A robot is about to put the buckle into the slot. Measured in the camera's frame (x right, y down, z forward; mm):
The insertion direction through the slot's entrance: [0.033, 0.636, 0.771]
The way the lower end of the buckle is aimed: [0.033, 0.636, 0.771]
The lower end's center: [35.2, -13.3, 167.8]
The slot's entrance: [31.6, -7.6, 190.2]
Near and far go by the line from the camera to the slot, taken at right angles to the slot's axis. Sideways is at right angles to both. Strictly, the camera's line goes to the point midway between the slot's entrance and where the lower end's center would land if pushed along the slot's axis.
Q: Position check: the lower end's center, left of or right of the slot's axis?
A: Right

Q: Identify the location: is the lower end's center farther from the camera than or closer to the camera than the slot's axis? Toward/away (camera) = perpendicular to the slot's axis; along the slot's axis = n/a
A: Closer

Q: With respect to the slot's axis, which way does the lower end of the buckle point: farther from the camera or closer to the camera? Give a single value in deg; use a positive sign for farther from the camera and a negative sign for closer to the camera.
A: 0
